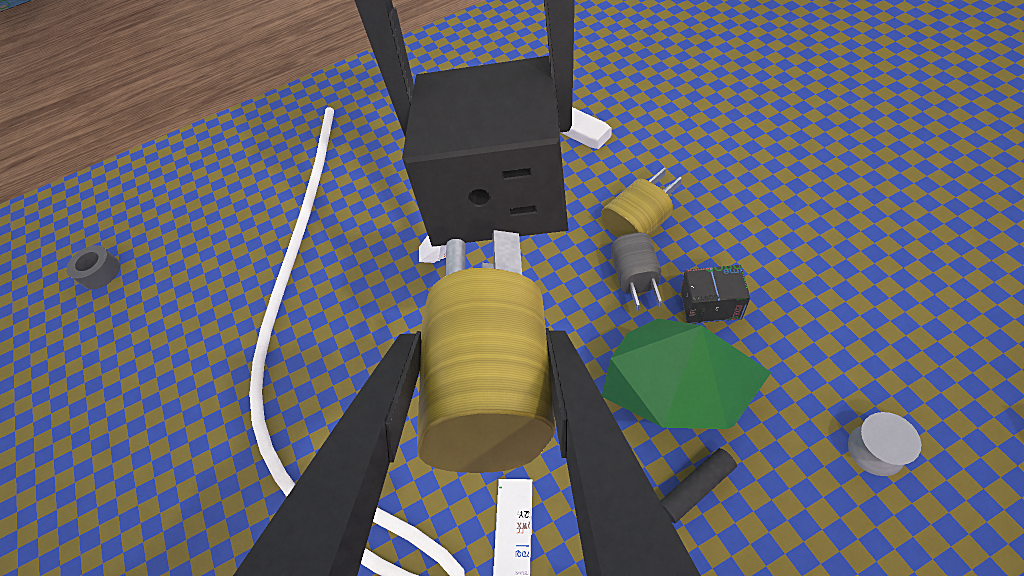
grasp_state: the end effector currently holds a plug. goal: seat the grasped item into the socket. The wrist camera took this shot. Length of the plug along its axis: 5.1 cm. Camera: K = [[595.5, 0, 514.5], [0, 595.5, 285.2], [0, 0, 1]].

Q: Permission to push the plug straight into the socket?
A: Not yet. Tilt the plug's rear end 6° to the near side, pivoting on its tip. Turn it 22° counterclockwise, as seen from its rear end. Shift the plug 5.6 mm right and 1.3 mm to the near side. Then push it straight in.

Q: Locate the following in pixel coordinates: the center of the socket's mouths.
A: (500, 195)

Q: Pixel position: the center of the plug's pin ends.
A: (479, 246)

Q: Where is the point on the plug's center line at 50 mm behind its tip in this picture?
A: (484, 439)

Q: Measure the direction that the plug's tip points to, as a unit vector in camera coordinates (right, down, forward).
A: [-0.06, -0.81, 0.59]

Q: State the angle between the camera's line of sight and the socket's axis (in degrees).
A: 39°

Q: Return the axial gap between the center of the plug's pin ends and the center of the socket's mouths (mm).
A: 18.3 mm

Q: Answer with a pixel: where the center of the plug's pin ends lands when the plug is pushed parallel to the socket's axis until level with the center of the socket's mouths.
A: (480, 199)

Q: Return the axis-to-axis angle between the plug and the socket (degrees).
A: 6°
